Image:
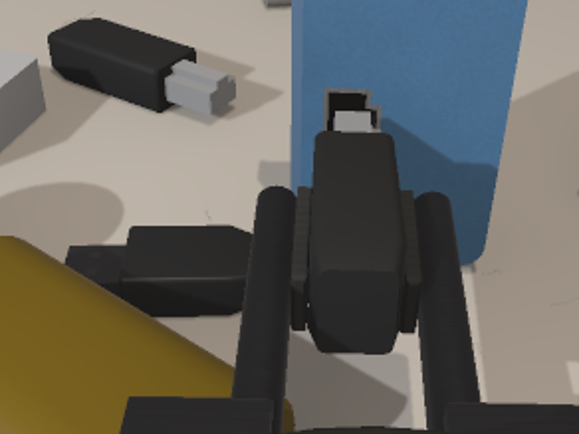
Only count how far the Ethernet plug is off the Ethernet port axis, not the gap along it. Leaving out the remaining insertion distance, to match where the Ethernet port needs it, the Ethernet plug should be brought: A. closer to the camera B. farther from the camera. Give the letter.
A

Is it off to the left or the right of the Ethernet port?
right

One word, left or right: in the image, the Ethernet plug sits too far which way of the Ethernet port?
right

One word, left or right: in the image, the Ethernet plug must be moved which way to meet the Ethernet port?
left

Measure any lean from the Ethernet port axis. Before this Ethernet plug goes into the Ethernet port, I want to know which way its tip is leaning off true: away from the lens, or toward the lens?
Away from the lens
